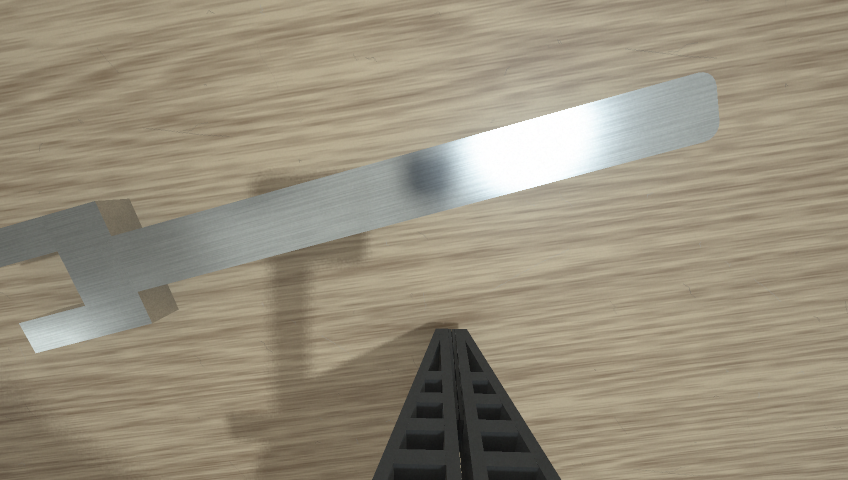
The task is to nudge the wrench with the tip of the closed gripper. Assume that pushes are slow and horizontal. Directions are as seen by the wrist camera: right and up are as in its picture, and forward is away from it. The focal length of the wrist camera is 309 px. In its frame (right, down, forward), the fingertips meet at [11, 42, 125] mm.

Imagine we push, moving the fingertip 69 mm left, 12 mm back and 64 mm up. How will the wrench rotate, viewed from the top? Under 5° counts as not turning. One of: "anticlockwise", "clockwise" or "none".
none
